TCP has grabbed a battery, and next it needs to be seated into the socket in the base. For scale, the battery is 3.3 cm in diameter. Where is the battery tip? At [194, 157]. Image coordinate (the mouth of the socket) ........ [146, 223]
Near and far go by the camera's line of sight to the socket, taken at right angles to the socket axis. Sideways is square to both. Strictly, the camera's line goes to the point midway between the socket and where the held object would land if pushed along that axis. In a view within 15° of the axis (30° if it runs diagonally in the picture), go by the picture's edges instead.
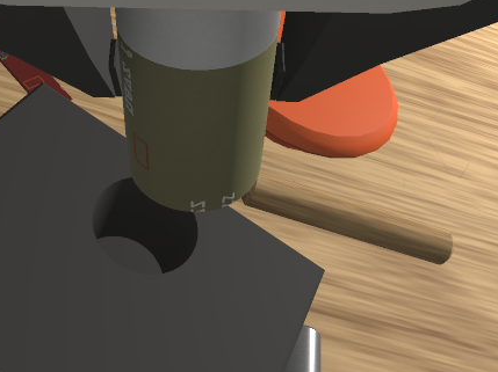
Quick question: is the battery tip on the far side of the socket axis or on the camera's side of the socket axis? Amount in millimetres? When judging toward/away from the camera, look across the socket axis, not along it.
9.4 mm to the camera's side
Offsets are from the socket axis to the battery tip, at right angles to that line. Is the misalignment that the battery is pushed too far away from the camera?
No
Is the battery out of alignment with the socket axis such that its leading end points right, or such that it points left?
right
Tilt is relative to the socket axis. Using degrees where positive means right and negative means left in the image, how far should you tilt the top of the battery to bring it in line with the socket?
17°
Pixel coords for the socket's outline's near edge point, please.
[122, 267]
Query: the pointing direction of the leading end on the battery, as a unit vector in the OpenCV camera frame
[-0.01, 0.75, 0.66]
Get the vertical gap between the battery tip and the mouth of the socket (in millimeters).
48.8
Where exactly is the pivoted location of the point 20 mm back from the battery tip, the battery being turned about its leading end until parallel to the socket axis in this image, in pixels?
[221, 106]
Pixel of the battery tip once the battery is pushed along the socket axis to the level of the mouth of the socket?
[144, 252]
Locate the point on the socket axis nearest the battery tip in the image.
[194, 126]
